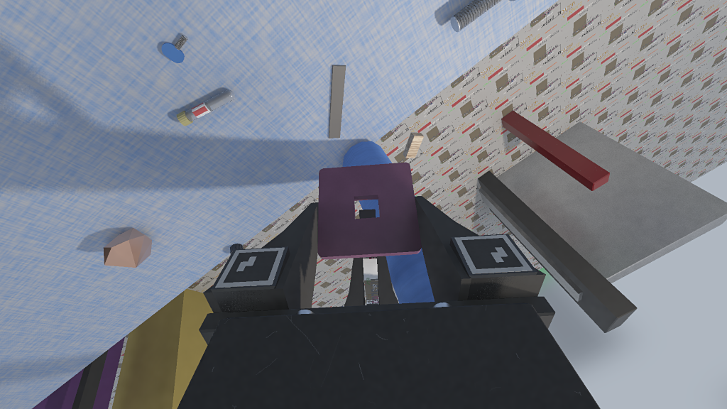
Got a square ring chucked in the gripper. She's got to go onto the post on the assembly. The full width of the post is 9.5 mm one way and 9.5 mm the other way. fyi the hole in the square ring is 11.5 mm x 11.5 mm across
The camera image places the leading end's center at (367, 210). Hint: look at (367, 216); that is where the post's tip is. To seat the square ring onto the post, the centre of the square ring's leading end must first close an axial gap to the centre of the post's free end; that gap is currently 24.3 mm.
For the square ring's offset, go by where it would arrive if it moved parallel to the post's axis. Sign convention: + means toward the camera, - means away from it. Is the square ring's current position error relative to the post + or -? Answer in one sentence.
The error is +.
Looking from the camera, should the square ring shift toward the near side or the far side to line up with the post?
Far side
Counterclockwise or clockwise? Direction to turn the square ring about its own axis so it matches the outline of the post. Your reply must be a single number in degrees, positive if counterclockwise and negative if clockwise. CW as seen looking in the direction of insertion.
-1
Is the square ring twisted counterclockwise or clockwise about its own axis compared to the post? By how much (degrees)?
1° counterclockwise
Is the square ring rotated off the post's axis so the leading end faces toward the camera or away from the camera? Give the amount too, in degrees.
11° away
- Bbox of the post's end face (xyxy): [359, 209, 376, 223]
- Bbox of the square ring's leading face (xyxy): [319, 167, 420, 260]
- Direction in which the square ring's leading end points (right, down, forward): [0.07, 0.41, 0.91]
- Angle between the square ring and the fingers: 56°
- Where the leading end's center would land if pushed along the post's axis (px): (368, 235)
